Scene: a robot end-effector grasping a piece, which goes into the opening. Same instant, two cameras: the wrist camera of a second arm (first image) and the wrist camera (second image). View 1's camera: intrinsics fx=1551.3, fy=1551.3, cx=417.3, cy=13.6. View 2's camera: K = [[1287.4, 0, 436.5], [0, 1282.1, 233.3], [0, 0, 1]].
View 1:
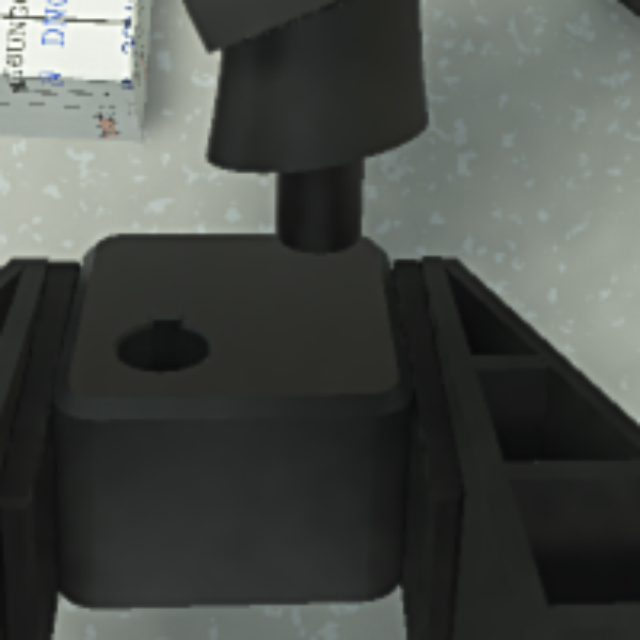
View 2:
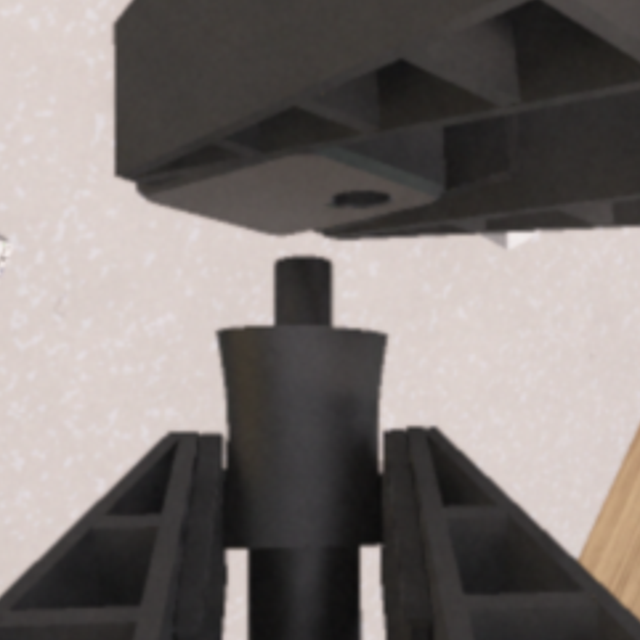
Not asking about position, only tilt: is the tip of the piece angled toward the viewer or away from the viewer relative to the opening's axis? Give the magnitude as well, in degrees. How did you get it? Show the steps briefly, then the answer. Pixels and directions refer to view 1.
If it were straight, the piece would be seen about 64° from end-on
It's seen about 64° from end-on
Its back end leans 64 - 64 = 0°
So: 0°

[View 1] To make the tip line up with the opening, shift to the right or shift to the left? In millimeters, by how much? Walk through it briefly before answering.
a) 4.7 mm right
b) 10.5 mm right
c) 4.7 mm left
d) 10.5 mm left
Tip at [318, 235], opening at [163, 345]
Gap along the axis ≈ 9.0 mm
Pushed straight in, it lands at [314, 351]
Its miss has a component of 150.4 px to the right
Scale that way ≈ 14.3 px/mm
Offset = 150.4 / 14.3 = 10.5 mm
So: d

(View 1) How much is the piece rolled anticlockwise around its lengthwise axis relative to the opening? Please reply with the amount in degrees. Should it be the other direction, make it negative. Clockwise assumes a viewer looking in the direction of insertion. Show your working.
Across its tip, its midline runs from [282, 245] to [352, 224]
Matched to the opening, that would run from [274, 235] to [360, 234]
So it's rolled about 34° anticlockwise
So: 34
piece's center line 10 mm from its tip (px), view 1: [322, 99]
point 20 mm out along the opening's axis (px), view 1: [163, 79]
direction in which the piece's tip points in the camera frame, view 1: [-0.05, 0.95, 0.31]
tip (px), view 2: [303, 262]
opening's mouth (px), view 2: [361, 199]
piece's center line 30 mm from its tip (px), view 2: [304, 571]
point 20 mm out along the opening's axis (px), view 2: [364, 382]
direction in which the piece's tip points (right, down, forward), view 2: [-0.03, -0.97, 0.26]
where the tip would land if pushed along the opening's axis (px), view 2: [302, 176]

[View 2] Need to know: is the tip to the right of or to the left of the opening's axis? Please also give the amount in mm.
left, 6.1 mm
